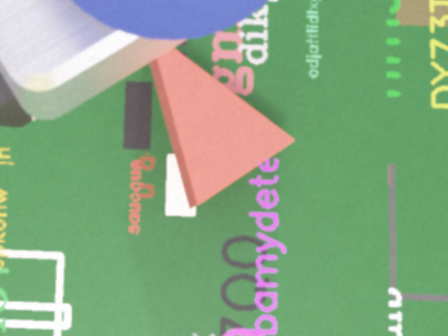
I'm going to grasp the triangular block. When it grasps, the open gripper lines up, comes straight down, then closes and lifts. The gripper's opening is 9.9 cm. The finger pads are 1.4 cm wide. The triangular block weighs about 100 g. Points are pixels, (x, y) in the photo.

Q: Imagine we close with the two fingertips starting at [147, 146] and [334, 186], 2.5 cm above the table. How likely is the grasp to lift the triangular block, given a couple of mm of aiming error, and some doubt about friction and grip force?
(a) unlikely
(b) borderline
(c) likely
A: b
